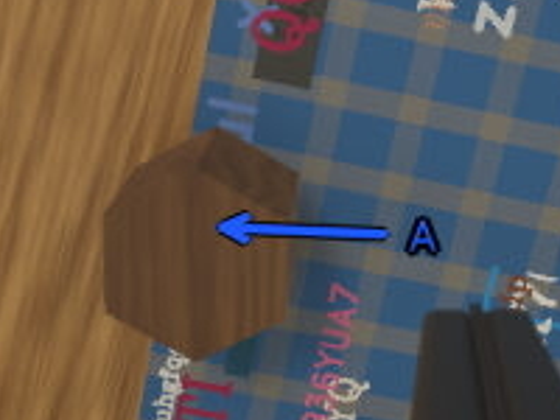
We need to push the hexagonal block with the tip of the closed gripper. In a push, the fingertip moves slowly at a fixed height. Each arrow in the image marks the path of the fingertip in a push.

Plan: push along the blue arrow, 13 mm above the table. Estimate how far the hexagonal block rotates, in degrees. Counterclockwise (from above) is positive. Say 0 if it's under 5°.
0
